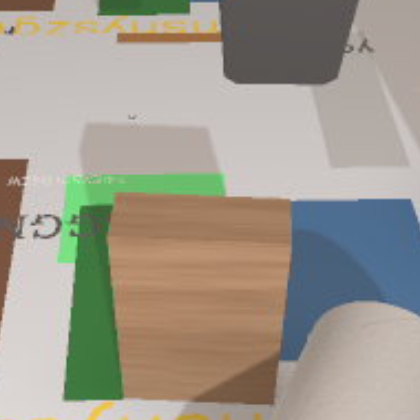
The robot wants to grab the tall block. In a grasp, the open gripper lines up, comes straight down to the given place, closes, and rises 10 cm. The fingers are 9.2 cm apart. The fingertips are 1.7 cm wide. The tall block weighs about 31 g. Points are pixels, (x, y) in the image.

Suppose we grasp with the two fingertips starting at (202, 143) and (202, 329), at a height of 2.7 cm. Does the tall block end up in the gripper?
No.
